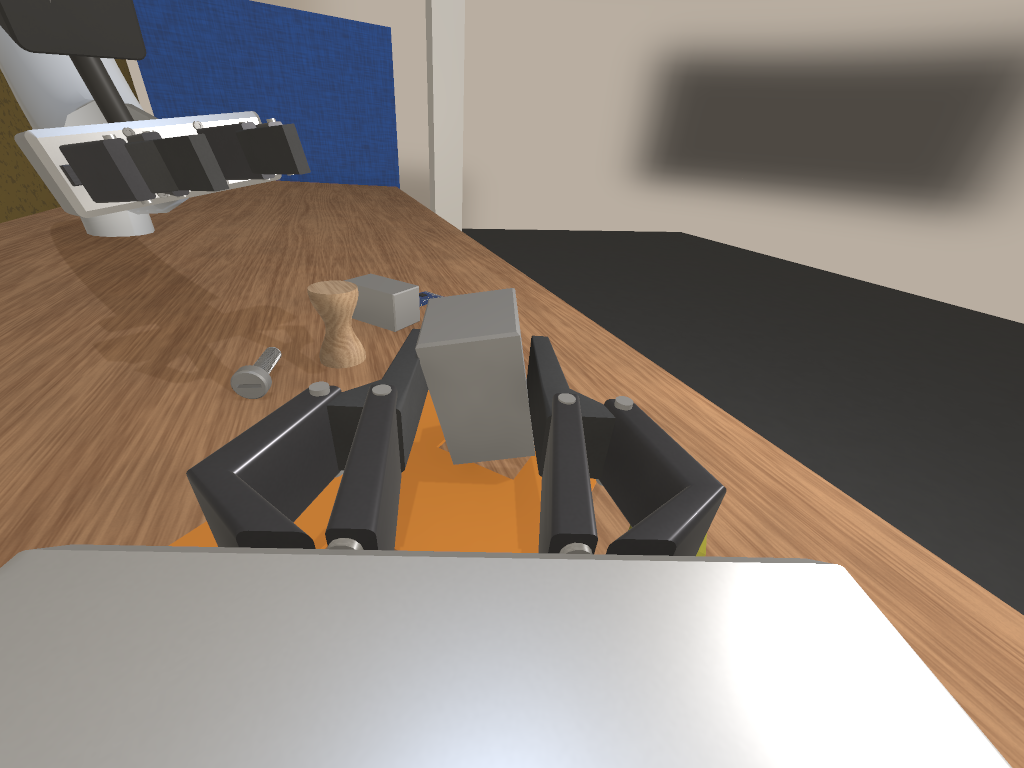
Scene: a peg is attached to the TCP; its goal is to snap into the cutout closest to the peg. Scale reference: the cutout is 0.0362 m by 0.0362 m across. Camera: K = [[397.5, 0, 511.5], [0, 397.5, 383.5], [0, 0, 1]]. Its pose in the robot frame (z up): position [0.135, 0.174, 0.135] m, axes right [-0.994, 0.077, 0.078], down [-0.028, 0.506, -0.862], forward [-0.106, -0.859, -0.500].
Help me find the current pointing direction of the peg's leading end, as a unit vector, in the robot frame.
[-0.21, -0.14, -0.97]

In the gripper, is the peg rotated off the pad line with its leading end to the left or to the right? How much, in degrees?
12° right

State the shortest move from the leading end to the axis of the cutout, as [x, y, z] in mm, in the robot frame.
[-1.0, -4.3, 0.0]

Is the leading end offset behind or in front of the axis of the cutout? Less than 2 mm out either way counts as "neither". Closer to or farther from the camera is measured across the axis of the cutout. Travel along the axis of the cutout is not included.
In front

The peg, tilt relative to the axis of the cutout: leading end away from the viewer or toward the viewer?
Away

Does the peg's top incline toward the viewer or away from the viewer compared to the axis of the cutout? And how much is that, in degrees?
9° toward

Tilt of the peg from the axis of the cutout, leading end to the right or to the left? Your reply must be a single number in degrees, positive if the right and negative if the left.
11

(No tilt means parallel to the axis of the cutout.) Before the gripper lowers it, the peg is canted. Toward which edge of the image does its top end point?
Left

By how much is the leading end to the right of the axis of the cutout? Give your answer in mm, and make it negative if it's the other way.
-0.7

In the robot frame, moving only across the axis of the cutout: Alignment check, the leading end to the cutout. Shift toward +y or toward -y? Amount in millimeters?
4.3 mm -y

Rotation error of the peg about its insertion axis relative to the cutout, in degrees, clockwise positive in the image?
-30

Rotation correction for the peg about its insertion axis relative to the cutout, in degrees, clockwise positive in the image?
+30
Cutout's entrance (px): (495,438)
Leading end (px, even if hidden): (494,432)
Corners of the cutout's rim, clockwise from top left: (436,446), (481,406), (549,431), (513,479)
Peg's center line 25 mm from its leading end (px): (484,386)
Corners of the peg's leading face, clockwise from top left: (461,412), (527,404), (532,455), (456,464)
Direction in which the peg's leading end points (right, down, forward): [0.12, 0.77, 0.62]
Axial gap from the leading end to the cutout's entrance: 6.9 mm
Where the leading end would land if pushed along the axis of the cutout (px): (493,445)
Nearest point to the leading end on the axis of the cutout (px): (496,426)
